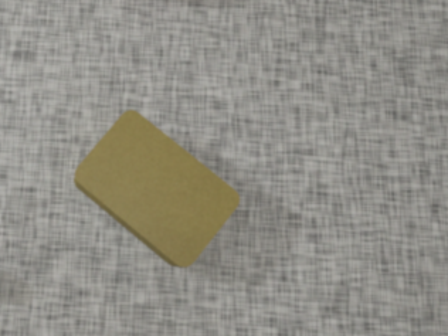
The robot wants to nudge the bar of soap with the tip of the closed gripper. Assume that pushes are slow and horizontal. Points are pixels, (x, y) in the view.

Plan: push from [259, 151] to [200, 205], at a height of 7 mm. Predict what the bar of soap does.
It slides, and turns clockwise by about 20° (seen from above).
